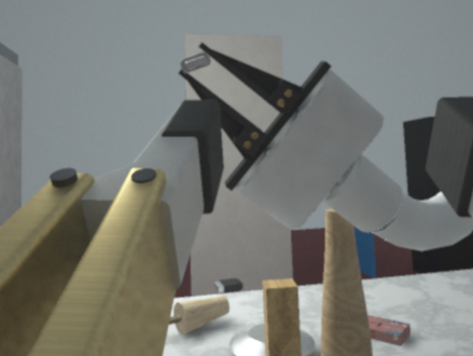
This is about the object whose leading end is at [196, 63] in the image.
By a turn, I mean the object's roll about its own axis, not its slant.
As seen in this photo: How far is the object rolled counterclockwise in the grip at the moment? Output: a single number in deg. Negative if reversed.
-31.9
